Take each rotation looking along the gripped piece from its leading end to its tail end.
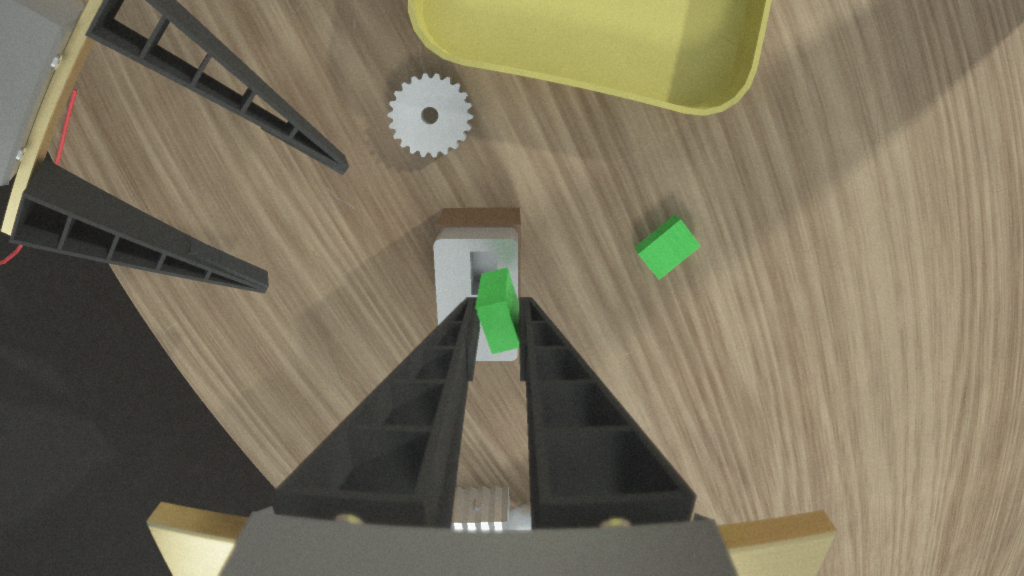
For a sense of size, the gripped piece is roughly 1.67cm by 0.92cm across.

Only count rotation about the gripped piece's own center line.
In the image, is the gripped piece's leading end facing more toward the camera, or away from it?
Away
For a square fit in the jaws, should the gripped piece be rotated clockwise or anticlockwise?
Anticlockwise
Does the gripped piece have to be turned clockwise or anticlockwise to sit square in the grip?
Anticlockwise
